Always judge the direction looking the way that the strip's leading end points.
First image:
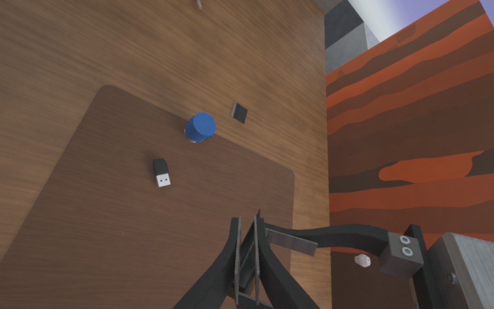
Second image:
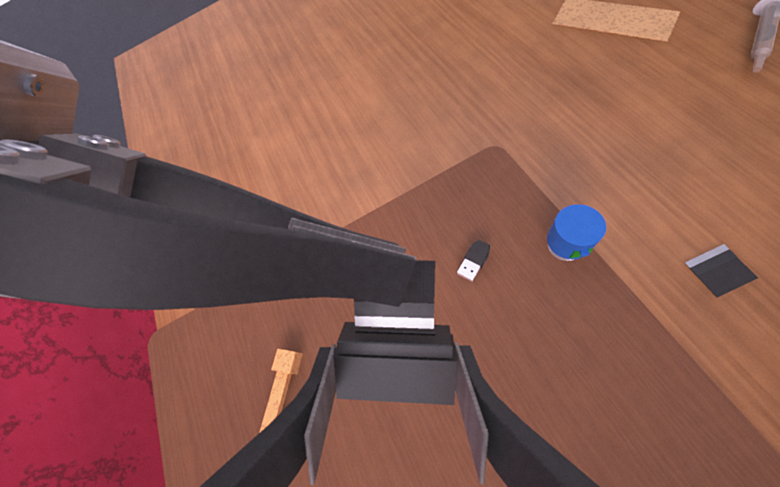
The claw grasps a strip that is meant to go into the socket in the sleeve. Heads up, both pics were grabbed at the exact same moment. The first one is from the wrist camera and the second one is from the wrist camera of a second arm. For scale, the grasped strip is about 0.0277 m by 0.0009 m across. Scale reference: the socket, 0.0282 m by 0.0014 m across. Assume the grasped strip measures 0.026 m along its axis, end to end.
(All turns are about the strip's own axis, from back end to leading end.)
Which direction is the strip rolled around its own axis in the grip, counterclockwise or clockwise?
Clockwise
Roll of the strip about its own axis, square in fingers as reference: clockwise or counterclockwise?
Clockwise
